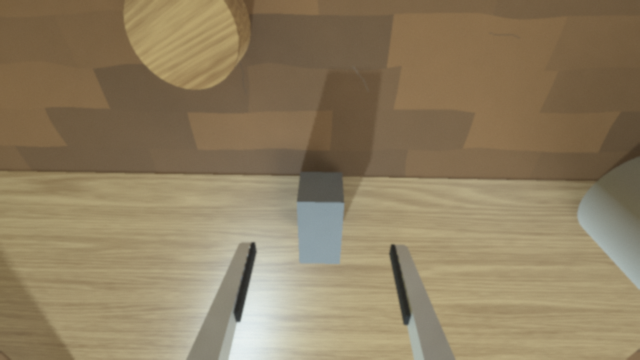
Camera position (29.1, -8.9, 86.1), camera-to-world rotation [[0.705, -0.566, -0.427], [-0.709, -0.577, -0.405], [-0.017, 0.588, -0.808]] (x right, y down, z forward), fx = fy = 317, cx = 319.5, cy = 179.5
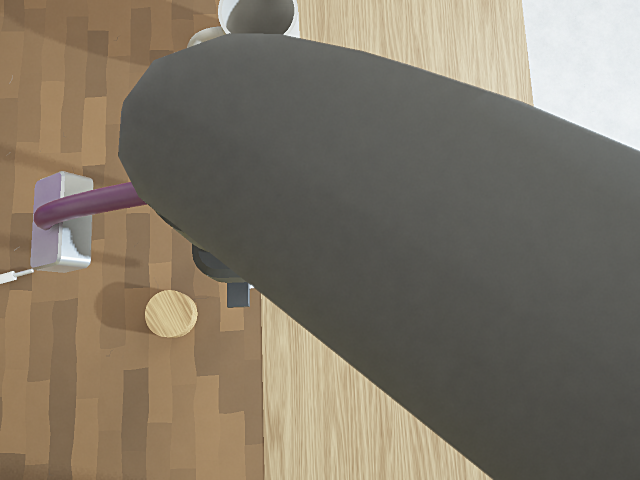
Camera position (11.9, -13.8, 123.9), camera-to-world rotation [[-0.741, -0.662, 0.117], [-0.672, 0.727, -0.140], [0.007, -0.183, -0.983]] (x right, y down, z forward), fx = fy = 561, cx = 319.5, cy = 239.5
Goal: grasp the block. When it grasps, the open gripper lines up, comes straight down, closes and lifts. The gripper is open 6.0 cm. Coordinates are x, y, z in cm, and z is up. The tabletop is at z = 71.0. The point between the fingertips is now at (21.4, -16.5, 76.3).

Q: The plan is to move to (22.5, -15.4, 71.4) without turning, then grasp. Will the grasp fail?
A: Yes.
